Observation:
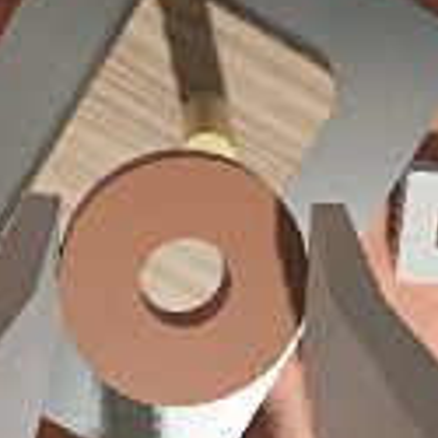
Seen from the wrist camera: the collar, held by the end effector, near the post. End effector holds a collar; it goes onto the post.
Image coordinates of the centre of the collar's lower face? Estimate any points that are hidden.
(179, 268)
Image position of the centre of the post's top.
(207, 160)
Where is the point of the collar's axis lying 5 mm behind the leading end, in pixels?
(183, 277)
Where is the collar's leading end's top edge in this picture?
(177, 148)
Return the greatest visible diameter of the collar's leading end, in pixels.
245 px
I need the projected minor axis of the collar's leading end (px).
234 px
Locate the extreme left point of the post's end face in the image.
(180, 160)
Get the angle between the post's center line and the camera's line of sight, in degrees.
14°
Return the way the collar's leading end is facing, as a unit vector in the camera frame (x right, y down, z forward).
[-0.18, -0.06, 0.98]
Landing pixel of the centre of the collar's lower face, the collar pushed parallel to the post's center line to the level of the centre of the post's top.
(187, 125)
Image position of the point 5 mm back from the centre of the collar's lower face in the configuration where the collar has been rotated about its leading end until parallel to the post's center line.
(179, 280)
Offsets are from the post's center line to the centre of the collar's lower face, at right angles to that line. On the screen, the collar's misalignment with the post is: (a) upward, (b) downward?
(a) upward
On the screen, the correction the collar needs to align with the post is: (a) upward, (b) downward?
(b) downward
